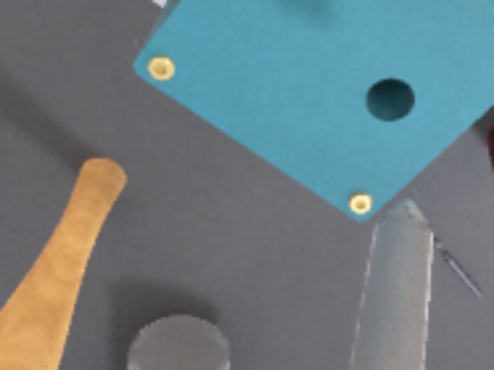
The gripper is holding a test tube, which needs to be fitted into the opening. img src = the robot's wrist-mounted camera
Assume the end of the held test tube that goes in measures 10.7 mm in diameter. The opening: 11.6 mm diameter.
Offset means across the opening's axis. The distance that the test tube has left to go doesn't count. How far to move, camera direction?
2.5 mm toward the camera.
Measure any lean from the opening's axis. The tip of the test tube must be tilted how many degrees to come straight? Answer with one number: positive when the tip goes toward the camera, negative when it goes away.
+2°
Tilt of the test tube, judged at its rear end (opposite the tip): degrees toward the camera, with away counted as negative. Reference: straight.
2°
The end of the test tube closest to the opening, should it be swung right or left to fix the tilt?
It should be swung left.
